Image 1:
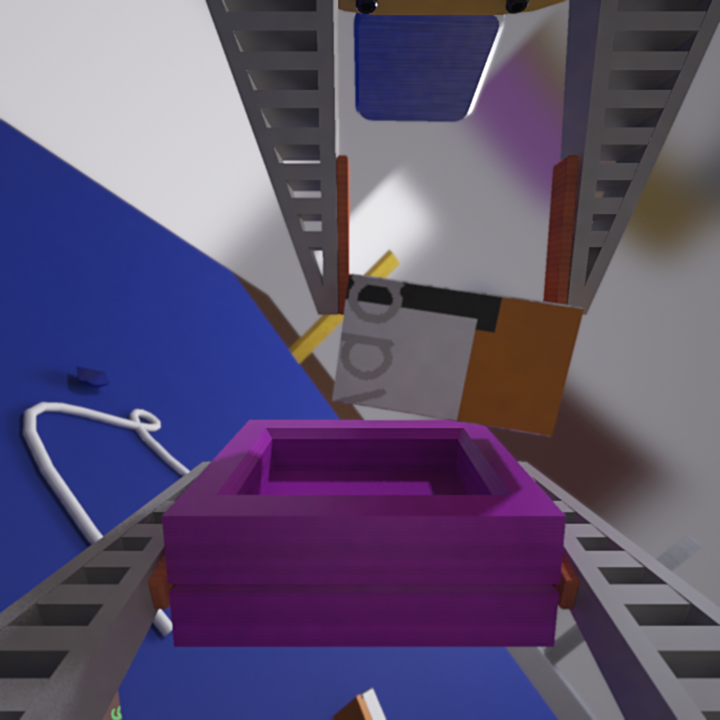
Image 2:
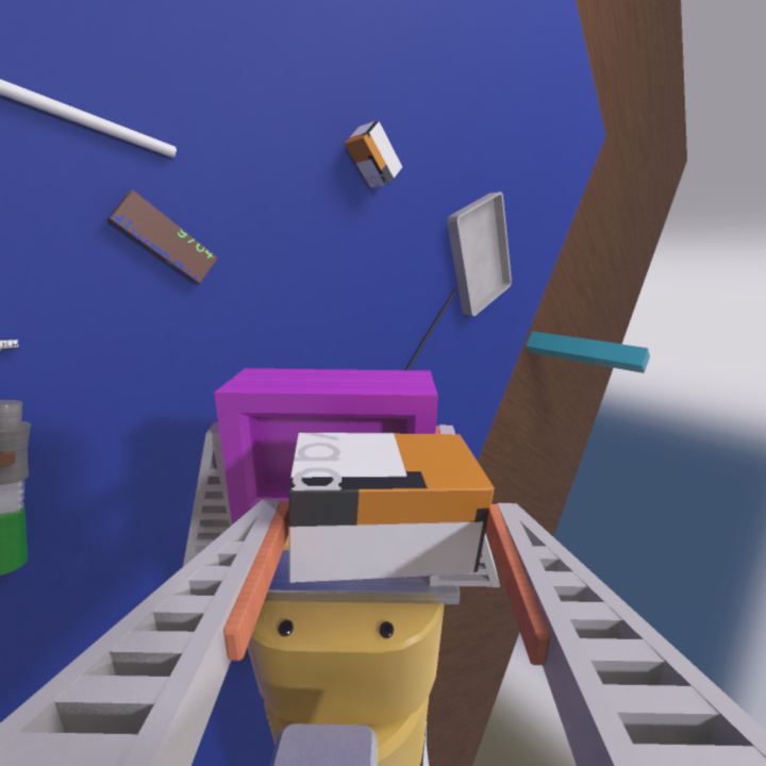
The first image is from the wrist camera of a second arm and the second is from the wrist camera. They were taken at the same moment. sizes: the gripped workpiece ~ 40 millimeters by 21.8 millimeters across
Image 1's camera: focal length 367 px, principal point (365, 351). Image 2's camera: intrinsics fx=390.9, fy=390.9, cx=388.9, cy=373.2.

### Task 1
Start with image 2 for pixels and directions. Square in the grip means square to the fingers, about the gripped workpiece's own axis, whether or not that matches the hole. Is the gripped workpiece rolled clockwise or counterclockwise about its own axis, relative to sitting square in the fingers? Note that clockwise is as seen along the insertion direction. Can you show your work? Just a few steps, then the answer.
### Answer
Across its leading end, its midline runs from (298, 471) to (453, 470)
Square in the fingers, that would run from (298, 476) to (454, 466)
So it's rolled about 4° clockwise
=> clockwise

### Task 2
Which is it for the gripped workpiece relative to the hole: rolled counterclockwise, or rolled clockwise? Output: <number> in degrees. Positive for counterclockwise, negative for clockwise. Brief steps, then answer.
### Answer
Across its leading end, its midline runs from (298, 471) to (453, 470)
Matched to the hole, that would run from (298, 476) to (454, 466)
So it's rolled about 4° clockwise
=> -4

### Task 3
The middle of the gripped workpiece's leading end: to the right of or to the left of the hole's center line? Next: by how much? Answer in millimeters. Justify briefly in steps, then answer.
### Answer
Leading end at (378, 471), hole at (328, 463)
Gap along the axis ≈ 10.3 mm
Pushed straight in, it lands at (379, 451)
Its miss has a component of 48.2 px right
Scale that way ≈ 3.54 px/mm
Offset = 48.2 / 3.54 = 13.6 mm
=> right, 13.6 mm

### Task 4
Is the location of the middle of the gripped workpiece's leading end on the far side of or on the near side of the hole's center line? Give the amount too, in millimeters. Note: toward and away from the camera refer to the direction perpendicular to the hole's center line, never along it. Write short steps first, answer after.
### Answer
Image 2: leading end at (378, 471), hole at (328, 463)
Image 1: leading end at (433, 400), hole at (364, 454)
Let g be the gap along the axis, d the offset away from image 2's camera, and s the offset to the right in image 2
s ≈ 13.6 mm
In image 2 it looks -1.4 mm out along the axis: 0.52 g + 0.85 d - 0.1 s = -1.4
In image 1 it looks 10.9 mm out along the axis: 0.91 g - 0.41 d - 0.08 s = 10.9
Solving: g = 10.3 mm, d = -6.4 mm
=> near side, 6.4 mm

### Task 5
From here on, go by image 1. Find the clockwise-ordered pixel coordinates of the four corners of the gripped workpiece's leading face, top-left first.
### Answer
(346, 373), (512, 400), (551, 437), (331, 401)

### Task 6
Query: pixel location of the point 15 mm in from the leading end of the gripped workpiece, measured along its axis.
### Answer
(446, 331)

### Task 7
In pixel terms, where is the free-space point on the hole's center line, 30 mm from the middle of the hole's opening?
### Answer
(364, 307)

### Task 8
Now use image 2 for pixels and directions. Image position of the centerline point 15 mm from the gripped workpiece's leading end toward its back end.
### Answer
(385, 509)

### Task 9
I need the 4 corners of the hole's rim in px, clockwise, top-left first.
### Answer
(245, 419), (408, 421), (405, 503), (254, 501)

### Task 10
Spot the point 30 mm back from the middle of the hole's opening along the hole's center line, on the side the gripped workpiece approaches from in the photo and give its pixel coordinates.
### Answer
(306, 536)

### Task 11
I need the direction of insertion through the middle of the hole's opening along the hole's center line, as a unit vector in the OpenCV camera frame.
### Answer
[0.01, -0.30, 0.95]

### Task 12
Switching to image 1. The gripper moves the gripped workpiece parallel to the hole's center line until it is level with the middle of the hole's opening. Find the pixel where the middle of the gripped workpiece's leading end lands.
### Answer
(432, 447)

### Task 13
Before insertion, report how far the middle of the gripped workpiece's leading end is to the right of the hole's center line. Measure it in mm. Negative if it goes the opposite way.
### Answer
+14.1
